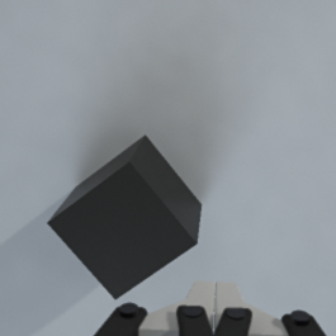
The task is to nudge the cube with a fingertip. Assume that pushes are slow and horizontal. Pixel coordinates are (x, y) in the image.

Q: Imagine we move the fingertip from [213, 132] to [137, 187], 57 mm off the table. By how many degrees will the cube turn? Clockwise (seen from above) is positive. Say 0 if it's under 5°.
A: -18
